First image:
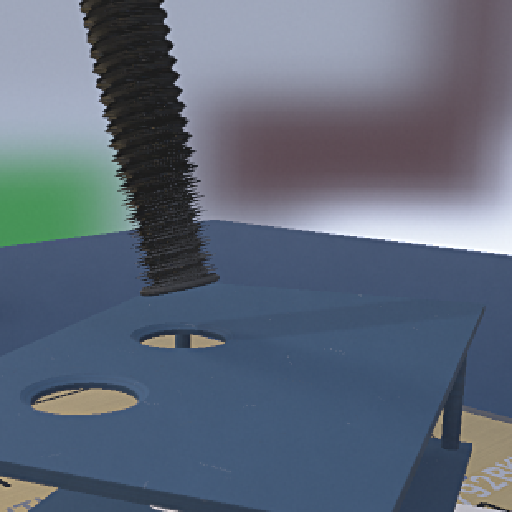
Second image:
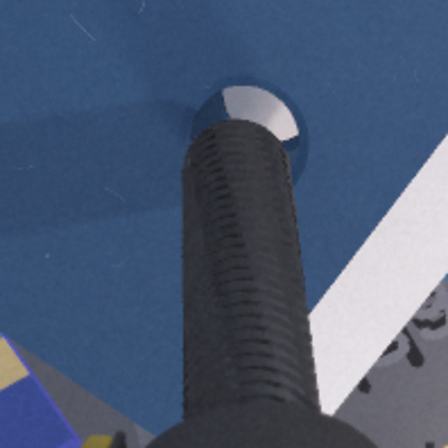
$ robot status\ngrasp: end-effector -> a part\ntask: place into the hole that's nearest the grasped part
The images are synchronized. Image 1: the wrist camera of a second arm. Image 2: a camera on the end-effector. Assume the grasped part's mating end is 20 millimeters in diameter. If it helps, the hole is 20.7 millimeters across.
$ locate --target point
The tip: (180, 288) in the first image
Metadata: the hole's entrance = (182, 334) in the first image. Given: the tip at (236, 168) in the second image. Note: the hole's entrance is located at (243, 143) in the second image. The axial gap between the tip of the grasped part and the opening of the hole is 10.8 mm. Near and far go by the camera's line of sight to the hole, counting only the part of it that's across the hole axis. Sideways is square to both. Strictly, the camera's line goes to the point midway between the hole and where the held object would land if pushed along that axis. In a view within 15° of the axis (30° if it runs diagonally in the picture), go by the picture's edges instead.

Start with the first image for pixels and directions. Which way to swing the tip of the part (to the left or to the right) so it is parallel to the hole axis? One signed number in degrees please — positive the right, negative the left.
-11
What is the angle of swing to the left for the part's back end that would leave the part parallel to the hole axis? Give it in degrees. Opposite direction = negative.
-11
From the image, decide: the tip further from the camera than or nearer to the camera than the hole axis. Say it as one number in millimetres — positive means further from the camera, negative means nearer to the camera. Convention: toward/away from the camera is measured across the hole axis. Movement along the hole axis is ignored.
1.7
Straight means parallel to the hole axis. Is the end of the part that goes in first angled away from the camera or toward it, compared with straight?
toward
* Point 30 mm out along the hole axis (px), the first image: (181, 208)
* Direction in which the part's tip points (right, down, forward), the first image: [0.20, 0.97, 0.11]
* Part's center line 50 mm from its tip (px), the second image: (245, 307)
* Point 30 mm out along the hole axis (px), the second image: (219, 187)
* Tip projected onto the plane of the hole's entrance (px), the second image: (244, 152)
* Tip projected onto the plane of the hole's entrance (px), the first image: (180, 332)
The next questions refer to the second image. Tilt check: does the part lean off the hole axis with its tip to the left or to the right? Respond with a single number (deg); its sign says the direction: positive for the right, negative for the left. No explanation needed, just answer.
-13
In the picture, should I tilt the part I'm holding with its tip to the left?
No
